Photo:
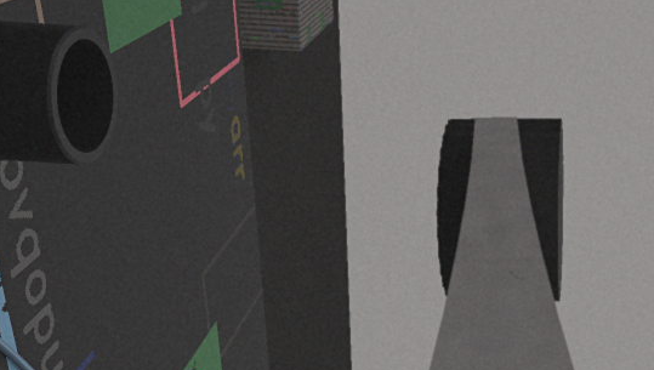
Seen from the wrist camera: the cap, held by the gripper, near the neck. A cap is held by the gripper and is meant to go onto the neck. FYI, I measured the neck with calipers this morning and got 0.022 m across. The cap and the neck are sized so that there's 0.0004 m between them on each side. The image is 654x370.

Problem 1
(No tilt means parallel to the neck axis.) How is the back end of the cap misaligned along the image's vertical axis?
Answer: Tilted up

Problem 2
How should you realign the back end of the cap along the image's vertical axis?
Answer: Tilt it down

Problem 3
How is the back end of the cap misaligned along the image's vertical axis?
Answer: Tilted up

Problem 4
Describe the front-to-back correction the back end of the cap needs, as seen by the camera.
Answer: Leaning away from the camera

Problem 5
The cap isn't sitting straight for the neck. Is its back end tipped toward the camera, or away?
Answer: Toward

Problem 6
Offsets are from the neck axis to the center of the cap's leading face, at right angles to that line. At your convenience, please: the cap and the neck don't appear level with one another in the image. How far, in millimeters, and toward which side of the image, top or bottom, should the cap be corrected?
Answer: Toward the top, 14.2 mm

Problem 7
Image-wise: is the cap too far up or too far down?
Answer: Too far down

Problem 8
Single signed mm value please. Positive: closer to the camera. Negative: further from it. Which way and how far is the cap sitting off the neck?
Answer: 1.7

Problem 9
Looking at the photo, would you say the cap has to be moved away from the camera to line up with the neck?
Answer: Yes

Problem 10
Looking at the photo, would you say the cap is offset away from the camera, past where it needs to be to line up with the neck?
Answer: No
